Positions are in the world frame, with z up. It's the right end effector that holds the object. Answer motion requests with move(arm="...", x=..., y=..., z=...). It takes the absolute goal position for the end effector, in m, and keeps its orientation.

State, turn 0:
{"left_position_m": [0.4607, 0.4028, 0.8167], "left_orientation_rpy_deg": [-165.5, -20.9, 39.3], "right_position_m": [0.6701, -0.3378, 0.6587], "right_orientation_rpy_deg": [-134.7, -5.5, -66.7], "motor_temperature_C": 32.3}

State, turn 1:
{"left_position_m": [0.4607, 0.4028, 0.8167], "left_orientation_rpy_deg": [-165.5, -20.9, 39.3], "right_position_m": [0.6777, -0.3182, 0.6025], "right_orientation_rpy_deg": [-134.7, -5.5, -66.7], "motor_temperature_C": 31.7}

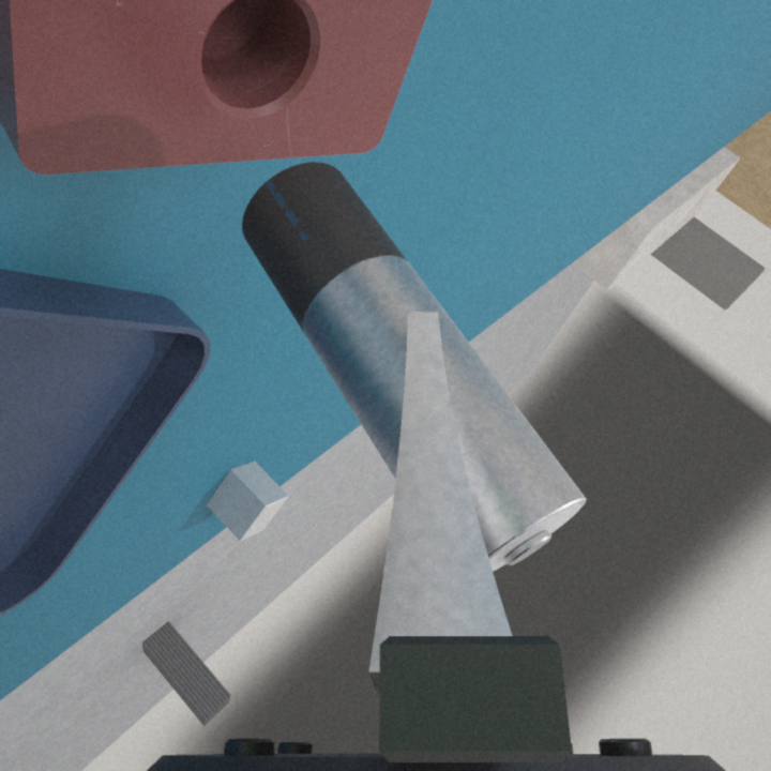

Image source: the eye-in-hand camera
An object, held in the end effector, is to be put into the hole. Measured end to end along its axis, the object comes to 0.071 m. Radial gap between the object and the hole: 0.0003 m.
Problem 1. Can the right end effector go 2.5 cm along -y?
move(arm="right", x=0.6777, y=-0.3432, z=0.6025)

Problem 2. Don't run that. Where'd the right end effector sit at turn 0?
[0.6701, -0.3378, 0.6587]
